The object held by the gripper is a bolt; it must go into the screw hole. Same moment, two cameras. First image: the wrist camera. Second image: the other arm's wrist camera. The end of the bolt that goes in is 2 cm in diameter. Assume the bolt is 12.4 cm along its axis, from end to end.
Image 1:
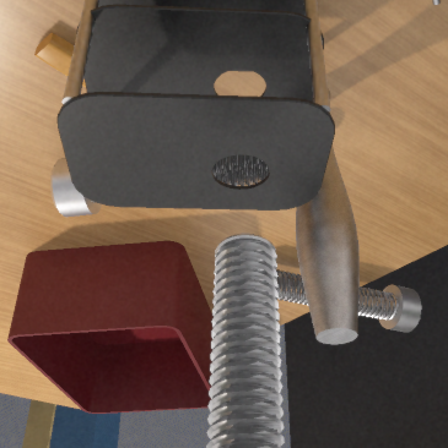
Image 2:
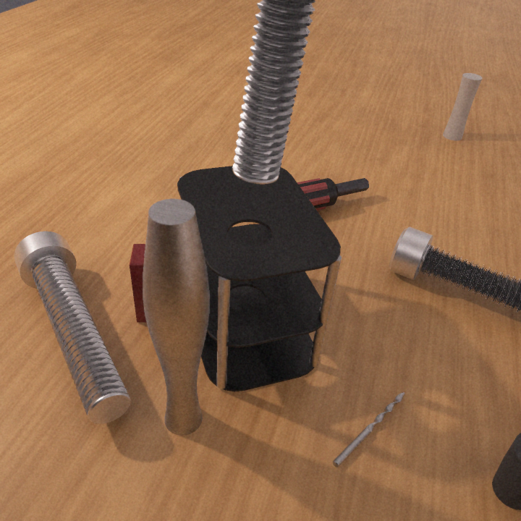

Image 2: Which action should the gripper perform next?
Swing the bolt's back end 6° left and 3° to the near side, pivoting on its tip. Move the bolt 0.6 mm left and 1.2 mm to the far side. Then guide it straight in.
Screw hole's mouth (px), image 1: [240, 172]
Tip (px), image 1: [245, 250]
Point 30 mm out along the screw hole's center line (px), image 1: [241, 247]
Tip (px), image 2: [255, 173]
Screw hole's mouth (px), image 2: [250, 232]
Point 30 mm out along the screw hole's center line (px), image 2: [253, 174]
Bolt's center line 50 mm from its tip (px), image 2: [278, 47]
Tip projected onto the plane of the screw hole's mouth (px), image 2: [251, 234]
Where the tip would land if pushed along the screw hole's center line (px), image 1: [244, 172]
